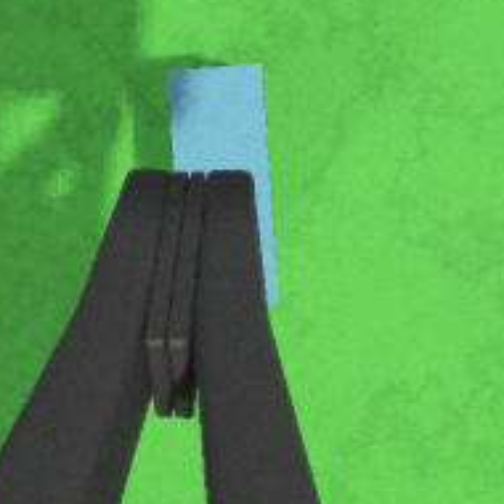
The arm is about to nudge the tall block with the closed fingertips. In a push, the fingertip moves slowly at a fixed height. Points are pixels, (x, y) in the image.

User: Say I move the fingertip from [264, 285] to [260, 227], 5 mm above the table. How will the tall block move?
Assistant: It slides along with almost no turn.
